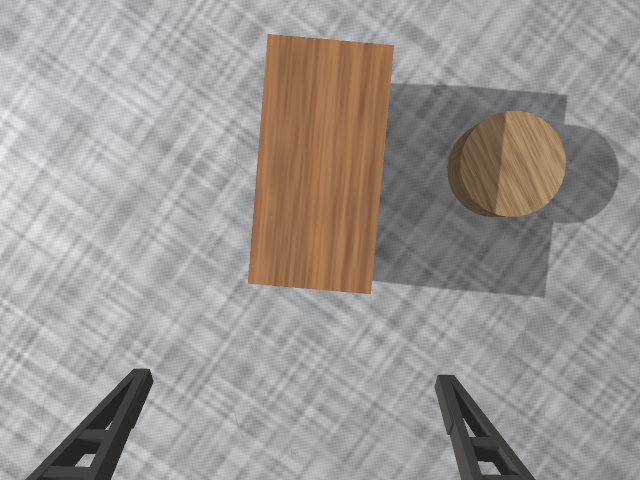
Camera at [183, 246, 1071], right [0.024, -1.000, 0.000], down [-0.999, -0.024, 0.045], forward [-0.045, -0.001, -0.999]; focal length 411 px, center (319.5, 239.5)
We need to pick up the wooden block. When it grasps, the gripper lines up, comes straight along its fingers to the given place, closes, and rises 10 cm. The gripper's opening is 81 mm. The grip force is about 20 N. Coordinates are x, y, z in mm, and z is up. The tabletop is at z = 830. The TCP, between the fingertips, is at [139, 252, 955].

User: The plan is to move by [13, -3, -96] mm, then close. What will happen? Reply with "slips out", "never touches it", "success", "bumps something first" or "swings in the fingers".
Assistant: slips out
